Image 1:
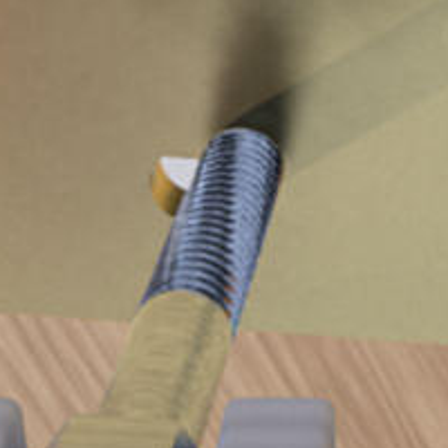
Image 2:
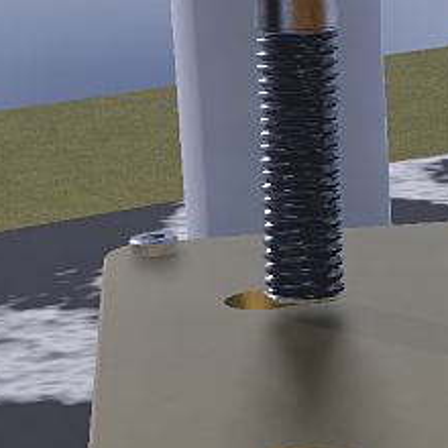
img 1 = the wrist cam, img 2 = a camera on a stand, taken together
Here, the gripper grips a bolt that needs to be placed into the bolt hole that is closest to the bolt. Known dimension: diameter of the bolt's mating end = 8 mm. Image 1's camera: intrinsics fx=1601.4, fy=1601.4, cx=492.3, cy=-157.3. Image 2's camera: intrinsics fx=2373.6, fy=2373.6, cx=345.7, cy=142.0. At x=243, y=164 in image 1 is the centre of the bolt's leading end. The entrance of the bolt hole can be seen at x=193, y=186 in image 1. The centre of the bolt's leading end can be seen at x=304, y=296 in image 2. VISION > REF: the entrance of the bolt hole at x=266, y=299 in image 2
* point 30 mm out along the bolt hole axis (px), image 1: x=122, y=400
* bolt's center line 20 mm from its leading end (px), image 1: x=198, y=289
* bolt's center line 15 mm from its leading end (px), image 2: x=300, y=141
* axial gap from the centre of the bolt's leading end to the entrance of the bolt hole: 1 mm
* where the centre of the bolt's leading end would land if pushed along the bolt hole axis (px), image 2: x=305, y=308
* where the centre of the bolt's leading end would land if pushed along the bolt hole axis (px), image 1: x=245, y=157
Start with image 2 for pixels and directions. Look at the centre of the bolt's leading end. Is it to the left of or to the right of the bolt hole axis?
right
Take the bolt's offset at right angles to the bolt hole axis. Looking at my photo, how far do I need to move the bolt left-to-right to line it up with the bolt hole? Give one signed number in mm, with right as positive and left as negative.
-4 mm
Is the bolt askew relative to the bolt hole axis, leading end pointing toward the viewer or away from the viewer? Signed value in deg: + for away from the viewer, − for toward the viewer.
-2
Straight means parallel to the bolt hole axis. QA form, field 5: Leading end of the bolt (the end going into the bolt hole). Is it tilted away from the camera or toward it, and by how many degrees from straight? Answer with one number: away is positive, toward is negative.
-2°
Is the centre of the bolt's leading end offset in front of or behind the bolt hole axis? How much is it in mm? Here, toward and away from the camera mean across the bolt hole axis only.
5 mm in front
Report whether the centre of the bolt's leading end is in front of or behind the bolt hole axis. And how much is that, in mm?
5 mm in front
